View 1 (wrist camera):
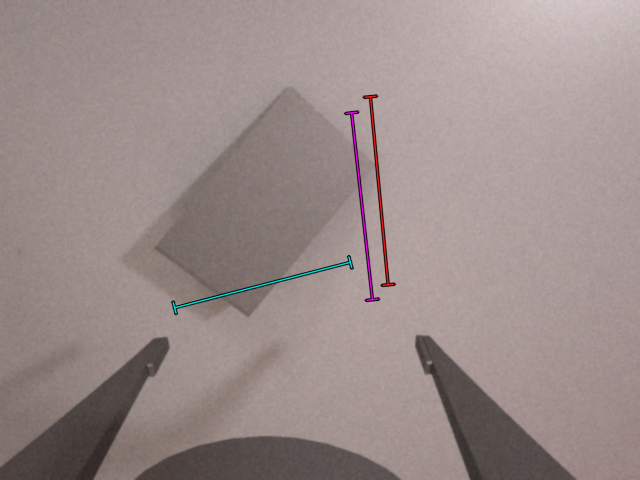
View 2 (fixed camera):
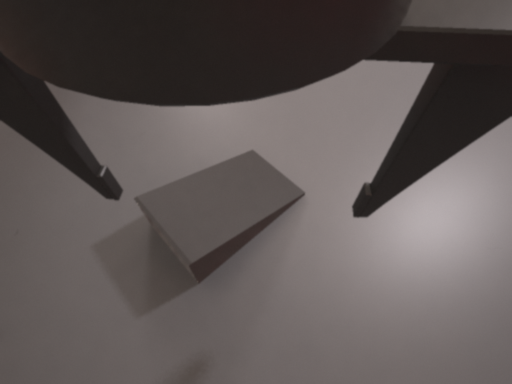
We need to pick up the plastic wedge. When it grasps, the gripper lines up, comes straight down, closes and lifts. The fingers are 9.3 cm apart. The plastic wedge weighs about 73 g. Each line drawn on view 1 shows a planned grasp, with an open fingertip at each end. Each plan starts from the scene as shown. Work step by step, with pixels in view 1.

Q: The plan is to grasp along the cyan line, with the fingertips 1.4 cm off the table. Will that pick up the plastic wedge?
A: Open fingertips: (174, 307) and (350, 262)
Way in: clear.
The fingers overlap it by 1.6 cm from their tips.
They meet a corner or a slope.
That's too steep for friction to hold.
Answer: No

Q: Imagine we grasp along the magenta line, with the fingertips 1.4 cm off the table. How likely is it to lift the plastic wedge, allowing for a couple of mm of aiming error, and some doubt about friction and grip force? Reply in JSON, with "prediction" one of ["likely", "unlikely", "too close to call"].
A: Open fingertips: (351, 112) and (372, 299)
Way in: clear.
Between the pads: nothing. They close 0.6 cm short of it.
Answer: {"prediction": "unlikely"}
